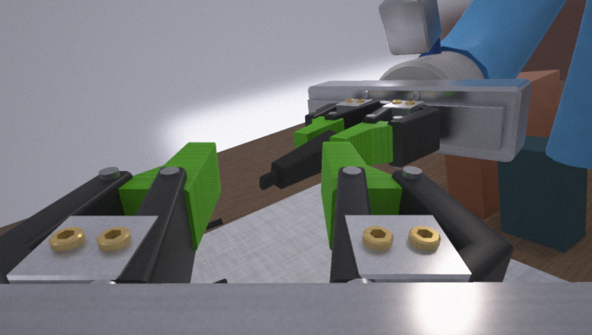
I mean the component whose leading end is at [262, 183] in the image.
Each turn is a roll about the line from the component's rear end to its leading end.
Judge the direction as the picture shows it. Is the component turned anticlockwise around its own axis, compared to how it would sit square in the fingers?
No
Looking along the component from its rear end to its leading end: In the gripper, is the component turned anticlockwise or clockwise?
Anticlockwise
